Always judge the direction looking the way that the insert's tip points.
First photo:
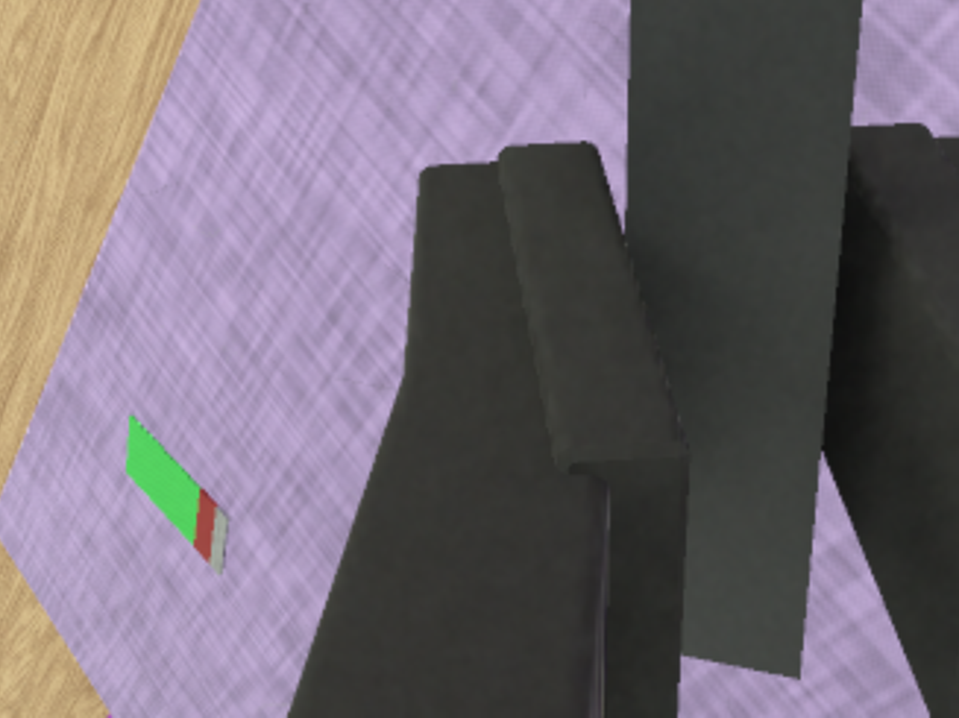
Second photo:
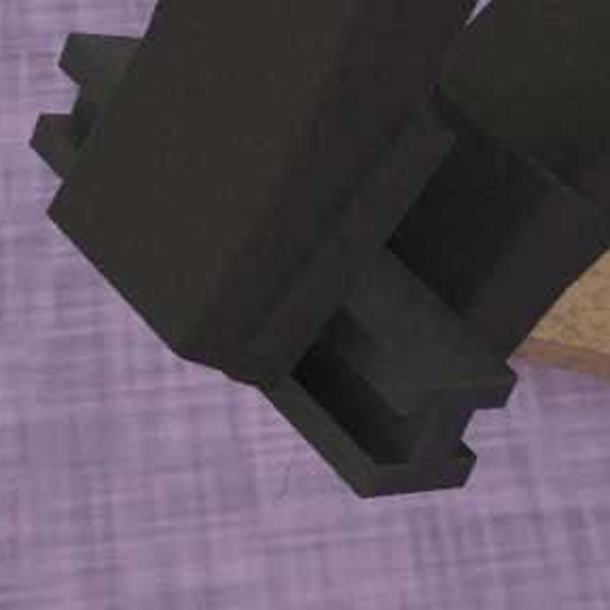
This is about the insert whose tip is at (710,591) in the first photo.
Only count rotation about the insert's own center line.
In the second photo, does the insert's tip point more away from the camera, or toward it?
toward
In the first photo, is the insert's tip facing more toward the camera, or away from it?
away
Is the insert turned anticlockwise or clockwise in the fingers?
clockwise
